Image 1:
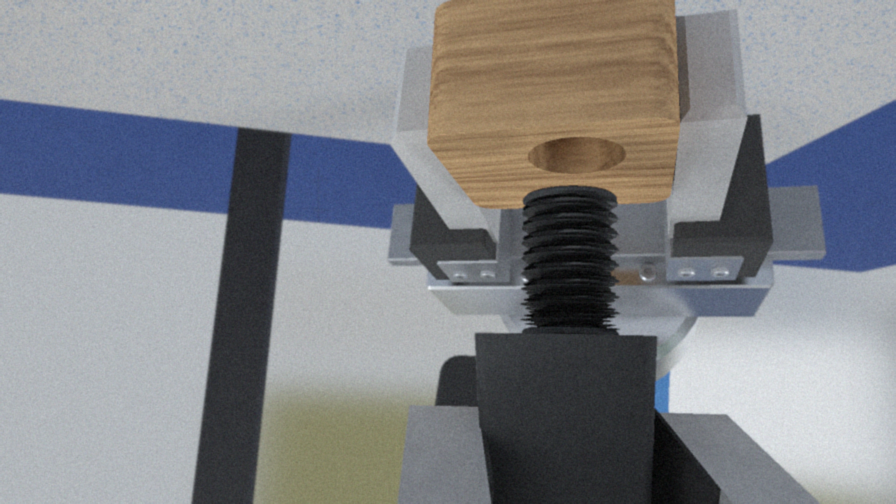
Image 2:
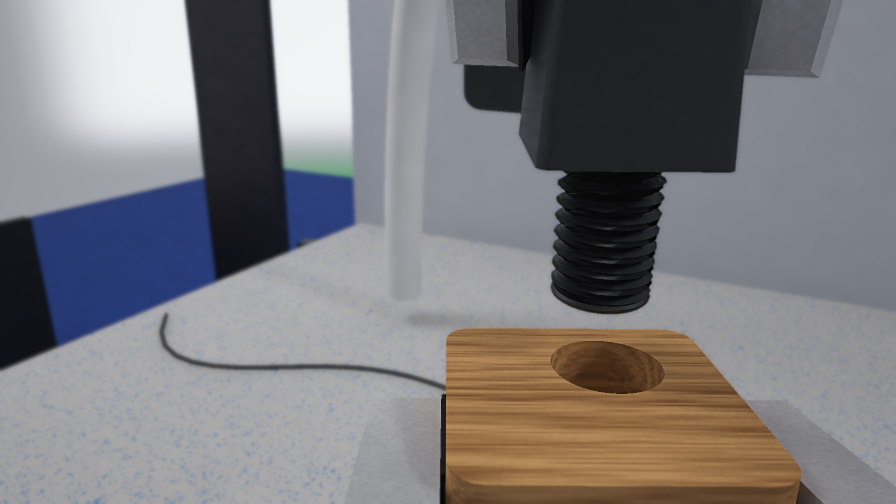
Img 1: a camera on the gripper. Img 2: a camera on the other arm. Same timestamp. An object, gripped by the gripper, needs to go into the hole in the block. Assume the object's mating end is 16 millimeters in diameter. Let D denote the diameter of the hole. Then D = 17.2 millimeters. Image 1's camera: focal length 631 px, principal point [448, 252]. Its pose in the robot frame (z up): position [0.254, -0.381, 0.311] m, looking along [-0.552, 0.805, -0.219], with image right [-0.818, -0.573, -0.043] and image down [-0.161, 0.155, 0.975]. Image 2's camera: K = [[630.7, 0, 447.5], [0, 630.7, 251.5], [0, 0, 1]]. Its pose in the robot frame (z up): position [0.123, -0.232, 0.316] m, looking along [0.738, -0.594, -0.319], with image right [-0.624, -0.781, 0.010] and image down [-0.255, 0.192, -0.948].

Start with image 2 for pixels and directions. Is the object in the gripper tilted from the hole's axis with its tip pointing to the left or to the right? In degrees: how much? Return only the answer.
1° left

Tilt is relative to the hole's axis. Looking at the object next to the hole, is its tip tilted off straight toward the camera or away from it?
Its tip is tilted off away from the camera.

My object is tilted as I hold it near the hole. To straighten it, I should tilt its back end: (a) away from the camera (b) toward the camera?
a

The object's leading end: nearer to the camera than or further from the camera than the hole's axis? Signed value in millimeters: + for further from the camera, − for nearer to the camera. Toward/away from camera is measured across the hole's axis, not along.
+5.6

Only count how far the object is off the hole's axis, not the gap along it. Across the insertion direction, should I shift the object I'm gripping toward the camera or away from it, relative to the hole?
I should shift it toward the camera.
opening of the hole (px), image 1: [576, 156]
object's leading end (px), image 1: [569, 197]
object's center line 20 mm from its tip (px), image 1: [569, 317]
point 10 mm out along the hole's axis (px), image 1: [576, 210]
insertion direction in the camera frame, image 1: [0.05, -0.97, 0.23]
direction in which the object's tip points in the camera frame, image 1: [0.03, -0.98, 0.17]
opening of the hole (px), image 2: [606, 365]
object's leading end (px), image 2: [598, 293]
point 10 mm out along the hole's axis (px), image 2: [612, 305]
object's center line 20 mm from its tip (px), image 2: [612, 171]
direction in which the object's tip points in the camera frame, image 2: [-0.01, 0.93, 0.37]
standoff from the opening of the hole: 9.5 mm
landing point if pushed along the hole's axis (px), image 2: [594, 347]
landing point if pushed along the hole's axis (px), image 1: [569, 143]

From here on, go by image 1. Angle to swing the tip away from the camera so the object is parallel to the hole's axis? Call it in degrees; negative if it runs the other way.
+4

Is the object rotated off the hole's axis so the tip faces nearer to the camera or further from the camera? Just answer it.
nearer
